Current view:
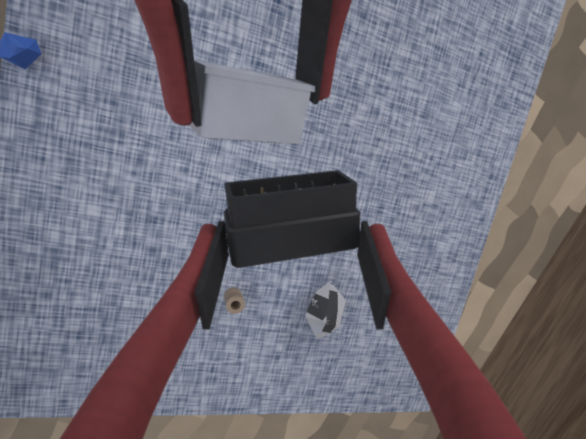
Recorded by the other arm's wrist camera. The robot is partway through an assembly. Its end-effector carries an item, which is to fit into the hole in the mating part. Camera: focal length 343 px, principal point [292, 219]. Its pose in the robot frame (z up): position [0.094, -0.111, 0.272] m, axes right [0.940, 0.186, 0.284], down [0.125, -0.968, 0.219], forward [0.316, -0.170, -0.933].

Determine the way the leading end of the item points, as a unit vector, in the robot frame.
[0.05, -0.96, -0.27]
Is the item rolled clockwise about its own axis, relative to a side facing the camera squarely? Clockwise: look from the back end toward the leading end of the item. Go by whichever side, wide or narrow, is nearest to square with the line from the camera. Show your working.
Across its leading end, its midline runs from [194, 131] to [291, 139]
Square to the camera, that would run from [192, 125] to [298, 145]
So it's rolled about 26° counterclockwise
Final answer: No
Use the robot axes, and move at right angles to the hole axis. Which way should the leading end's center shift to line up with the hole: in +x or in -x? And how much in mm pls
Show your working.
Move right ≈ 13.8 mm, along [0.95, 0.24, 0.21]
Move away from the camera ≈ -18.5 mm, along [0.16, 0.21, -0.96]
x: 13.8 × 0.95 + -18.5 × 0.16 = 10.1 mm
Final answer: 10.1 mm +x
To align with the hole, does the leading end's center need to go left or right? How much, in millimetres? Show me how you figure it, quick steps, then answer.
Leading end at [246, 135], hole at [289, 182]
Gap along the axis ≈ 13.4 mm
Pushed straight in, it lands at [249, 170]
Its miss has a component of 38.2 px left
Scale that way ≈ 2.77 px/mm
Offset = 38.2 / 2.77 = 13.8 mm
Final answer: 13.8 mm right
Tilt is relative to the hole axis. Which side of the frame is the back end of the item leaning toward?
Right
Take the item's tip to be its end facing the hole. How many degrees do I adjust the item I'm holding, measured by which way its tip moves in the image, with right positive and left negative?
14°
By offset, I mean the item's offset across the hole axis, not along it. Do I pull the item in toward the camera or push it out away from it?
Pull it in toward the camera, 18.5 mm.
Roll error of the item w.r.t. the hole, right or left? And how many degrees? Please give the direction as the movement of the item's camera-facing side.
17 deg right
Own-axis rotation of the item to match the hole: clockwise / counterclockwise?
Clockwise
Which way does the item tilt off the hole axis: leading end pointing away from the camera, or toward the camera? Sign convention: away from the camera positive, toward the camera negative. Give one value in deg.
4
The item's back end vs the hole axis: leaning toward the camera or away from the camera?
Toward
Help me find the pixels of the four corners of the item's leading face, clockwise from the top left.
[188, 125], [282, 134], [300, 144], [200, 138]
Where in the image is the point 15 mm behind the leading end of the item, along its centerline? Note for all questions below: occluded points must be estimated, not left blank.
[253, 93]
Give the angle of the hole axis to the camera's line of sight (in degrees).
73
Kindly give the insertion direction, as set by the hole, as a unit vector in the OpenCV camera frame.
[0.04, 0.92, 0.40]
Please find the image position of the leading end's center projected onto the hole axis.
[287, 143]
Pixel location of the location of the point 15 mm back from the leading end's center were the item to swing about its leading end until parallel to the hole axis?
[242, 92]
